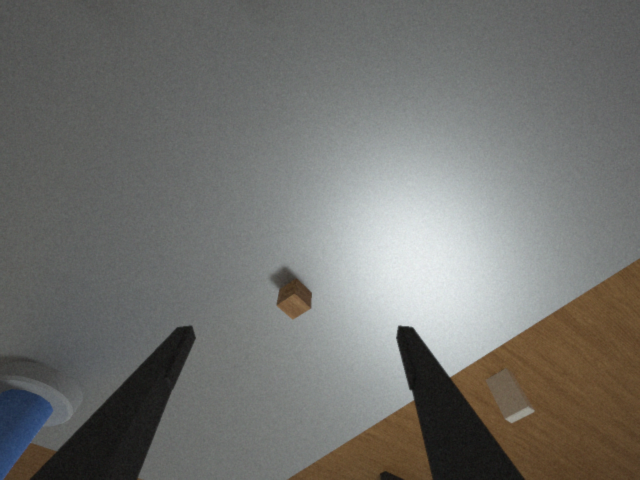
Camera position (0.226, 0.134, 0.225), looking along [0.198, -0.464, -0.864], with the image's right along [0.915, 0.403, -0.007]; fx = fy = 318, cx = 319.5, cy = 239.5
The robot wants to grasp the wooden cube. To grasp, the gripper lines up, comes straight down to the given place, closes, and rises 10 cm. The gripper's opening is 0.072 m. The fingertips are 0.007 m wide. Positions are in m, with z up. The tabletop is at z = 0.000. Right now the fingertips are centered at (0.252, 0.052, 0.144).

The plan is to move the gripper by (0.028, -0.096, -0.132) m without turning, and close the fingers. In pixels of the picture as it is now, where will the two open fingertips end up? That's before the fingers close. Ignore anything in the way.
(254, 299) and (337, 299)

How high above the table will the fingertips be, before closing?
0.012 m

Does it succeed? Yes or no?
Yes
